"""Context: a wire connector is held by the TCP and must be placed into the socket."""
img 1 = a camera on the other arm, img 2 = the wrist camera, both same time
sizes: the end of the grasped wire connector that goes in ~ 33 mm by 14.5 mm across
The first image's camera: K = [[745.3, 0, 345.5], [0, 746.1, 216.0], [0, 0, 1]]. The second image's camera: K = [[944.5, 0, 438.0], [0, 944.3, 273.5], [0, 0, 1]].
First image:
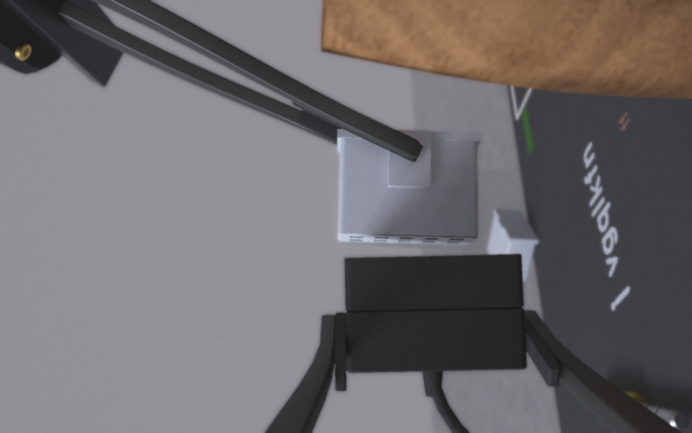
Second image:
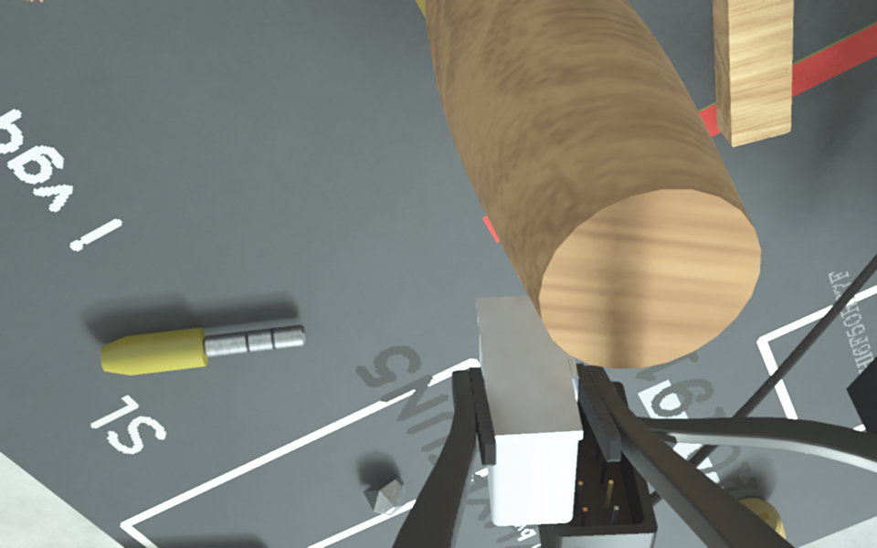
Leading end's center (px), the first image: (405, 239)
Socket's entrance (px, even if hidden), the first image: (428, 258)
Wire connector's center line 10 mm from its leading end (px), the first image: (406, 199)
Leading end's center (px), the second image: (523, 453)
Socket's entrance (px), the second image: (591, 453)
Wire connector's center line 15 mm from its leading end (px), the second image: (524, 399)
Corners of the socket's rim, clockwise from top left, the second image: (544, 391), (614, 388), (645, 523), (565, 527)
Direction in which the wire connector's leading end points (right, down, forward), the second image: [0.04, 0.78, 0.63]
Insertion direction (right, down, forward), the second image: [0.02, 0.75, 0.66]
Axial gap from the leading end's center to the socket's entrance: 5.7 mm
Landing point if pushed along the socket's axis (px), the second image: (521, 471)
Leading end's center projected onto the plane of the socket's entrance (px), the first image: (406, 263)
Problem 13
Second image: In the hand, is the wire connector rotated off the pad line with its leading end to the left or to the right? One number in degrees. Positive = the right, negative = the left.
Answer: 2
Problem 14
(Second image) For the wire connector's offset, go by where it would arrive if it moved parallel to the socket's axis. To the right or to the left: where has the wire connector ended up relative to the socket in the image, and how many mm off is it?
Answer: To the left, 13.2 mm
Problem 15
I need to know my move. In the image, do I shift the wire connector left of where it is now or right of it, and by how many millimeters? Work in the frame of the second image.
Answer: Right of it, 13.2 mm
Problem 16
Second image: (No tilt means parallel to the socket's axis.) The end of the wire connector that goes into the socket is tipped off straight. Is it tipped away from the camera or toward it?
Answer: toward
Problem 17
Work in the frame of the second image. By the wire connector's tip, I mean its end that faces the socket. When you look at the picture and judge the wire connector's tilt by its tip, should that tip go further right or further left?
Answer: The tip should go further left.
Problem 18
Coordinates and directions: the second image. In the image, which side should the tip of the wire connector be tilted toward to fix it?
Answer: Left
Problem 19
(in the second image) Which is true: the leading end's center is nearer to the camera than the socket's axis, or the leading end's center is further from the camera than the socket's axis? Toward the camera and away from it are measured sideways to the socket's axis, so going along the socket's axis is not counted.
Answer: Nearer
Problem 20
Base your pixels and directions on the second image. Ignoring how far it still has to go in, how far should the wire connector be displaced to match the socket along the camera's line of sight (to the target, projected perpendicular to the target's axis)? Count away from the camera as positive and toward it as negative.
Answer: +6.7 mm
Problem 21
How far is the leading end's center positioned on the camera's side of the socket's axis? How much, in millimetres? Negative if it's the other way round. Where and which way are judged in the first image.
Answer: -13.9
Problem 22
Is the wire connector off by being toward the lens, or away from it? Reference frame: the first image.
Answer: Away from the lens, 13.9 mm.
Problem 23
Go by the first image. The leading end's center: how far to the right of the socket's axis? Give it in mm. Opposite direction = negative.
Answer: -5.1
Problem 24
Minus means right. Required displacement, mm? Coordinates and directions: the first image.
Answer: -5.1 mm
